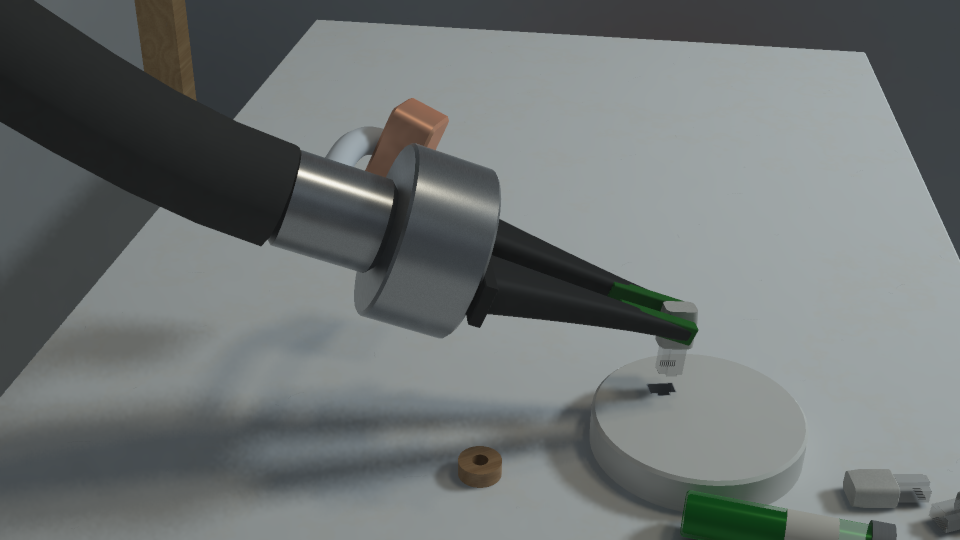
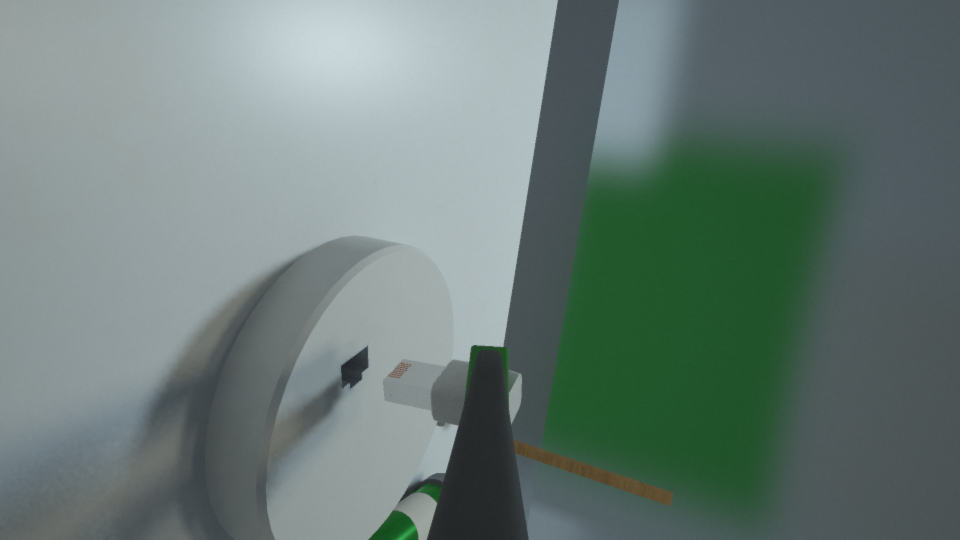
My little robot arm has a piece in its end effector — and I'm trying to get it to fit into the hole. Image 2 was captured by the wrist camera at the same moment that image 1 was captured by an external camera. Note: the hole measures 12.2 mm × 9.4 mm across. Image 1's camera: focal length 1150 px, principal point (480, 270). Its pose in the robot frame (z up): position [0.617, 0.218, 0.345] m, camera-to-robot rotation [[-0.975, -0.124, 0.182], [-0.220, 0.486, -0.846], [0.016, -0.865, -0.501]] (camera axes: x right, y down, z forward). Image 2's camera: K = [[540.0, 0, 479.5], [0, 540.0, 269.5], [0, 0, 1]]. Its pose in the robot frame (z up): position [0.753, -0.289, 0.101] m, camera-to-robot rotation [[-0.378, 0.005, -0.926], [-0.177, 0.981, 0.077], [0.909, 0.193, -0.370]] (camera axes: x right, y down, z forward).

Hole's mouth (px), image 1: (661, 388)
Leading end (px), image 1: (668, 370)
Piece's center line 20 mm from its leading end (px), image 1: (675, 334)
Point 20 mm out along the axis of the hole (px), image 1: (665, 353)
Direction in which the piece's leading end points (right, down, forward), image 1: [-0.09, 0.90, 0.44]
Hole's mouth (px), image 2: (355, 366)
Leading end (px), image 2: (393, 379)
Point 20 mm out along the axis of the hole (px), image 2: (416, 385)
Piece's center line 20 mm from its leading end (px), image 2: (460, 392)
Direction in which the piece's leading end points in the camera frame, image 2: [-0.94, -0.11, 0.32]
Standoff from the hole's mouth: 11 mm
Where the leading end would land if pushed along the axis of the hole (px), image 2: (359, 368)
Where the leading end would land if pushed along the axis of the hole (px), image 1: (666, 390)
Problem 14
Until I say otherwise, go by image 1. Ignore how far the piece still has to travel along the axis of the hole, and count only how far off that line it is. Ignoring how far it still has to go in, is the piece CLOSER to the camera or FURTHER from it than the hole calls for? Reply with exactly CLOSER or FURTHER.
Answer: CLOSER
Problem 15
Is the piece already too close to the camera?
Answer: Yes
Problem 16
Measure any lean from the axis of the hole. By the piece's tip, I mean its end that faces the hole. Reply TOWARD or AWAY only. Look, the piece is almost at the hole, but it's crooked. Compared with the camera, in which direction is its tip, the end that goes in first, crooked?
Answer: TOWARD
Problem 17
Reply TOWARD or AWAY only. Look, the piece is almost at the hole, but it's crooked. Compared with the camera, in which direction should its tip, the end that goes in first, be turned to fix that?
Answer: AWAY
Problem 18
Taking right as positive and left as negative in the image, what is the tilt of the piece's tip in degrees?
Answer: -3°
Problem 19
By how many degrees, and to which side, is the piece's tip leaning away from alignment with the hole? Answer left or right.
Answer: 3 degrees, left
